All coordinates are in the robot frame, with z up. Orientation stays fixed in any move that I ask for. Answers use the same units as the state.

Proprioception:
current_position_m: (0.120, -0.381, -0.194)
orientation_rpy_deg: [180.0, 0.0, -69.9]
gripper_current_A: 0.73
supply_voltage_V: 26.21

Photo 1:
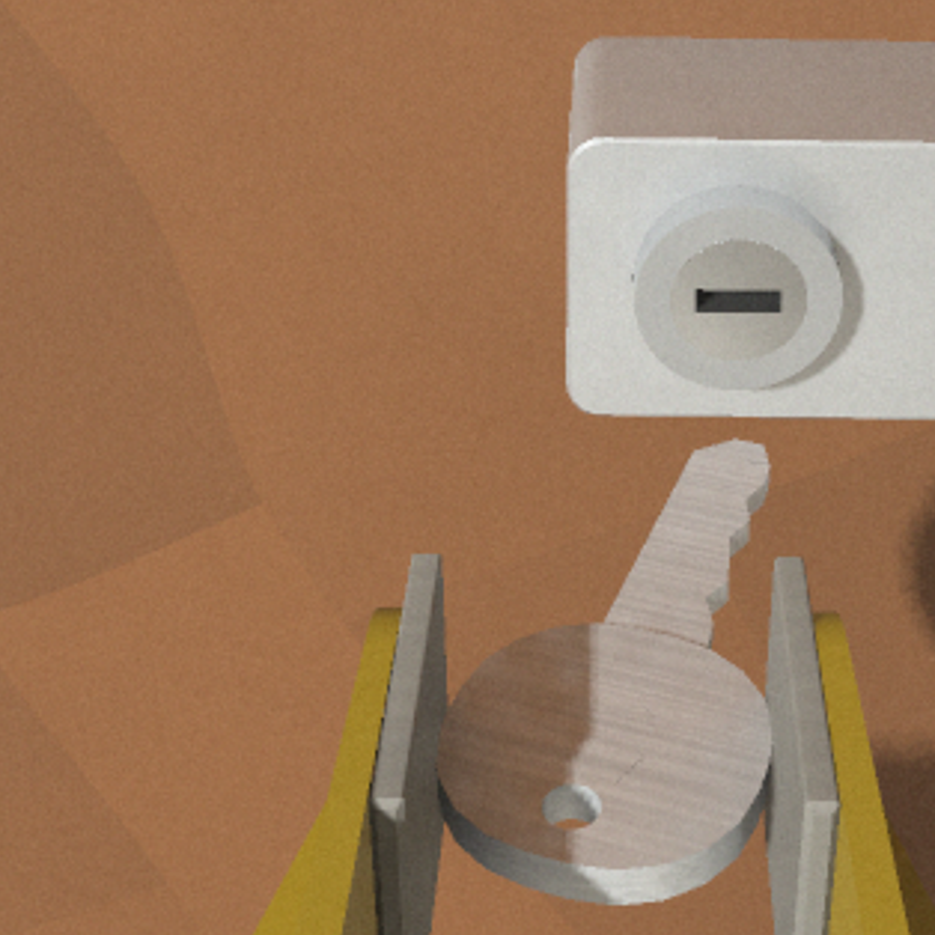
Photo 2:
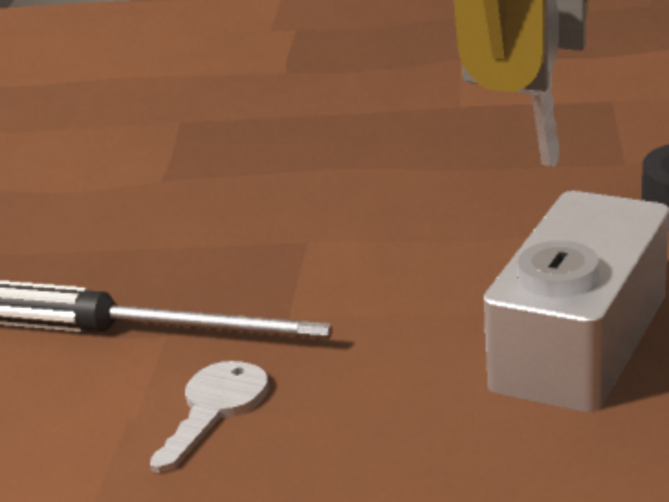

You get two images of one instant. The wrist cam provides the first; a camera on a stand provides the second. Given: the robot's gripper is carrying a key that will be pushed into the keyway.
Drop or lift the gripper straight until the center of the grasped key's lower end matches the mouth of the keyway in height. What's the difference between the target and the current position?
(0.000, 0.000, -0.030)
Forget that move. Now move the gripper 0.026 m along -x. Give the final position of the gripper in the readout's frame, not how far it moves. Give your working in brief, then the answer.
Now at (0.120, -0.381, -0.194)
Move by (-0.026, 0.000, 0.000)
x: 0.120 - 0.026 = 0.094
y: -0.381 + 0.000 = -0.381
z: -0.194 + 0.000 = -0.194
Answer: (0.094, -0.381, -0.194)
